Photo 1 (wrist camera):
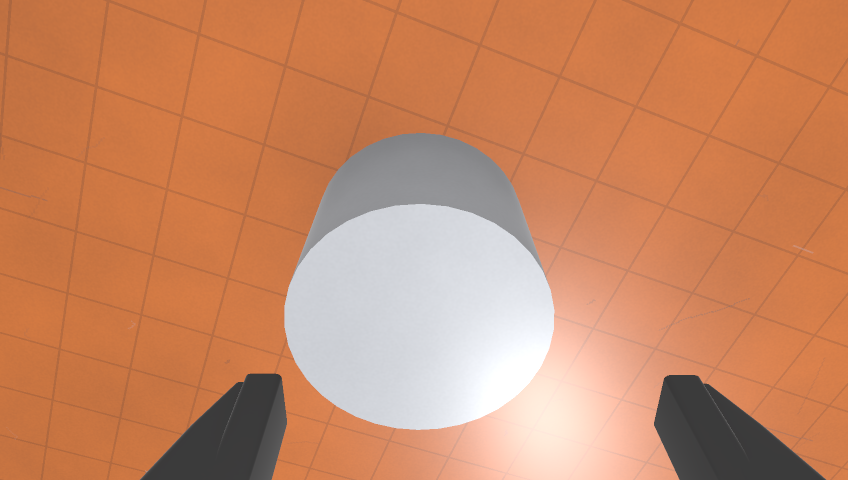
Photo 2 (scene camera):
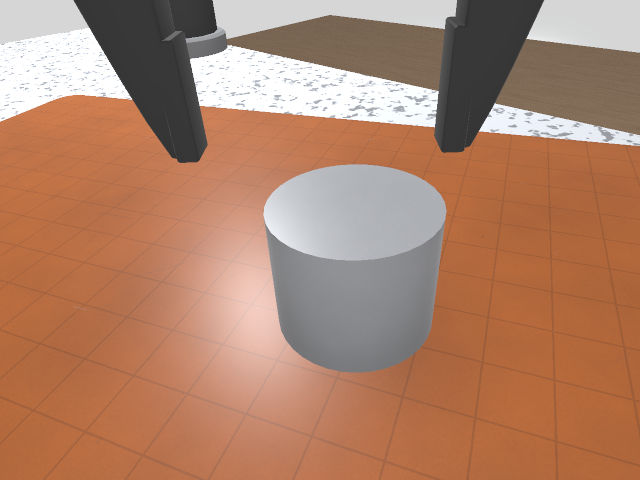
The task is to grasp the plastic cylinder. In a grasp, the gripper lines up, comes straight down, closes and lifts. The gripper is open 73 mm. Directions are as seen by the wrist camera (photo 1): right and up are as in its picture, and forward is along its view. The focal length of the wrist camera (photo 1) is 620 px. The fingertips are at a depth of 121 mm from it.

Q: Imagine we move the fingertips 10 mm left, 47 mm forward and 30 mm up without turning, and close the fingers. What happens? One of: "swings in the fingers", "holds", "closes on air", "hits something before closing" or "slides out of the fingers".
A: holds

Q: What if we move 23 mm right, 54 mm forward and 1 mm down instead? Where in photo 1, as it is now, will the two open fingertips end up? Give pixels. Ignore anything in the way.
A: (409, 352) and (666, 353)

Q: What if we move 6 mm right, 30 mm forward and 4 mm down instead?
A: (339, 383) and (638, 384)

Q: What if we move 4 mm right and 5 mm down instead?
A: (304, 426) and (677, 427)
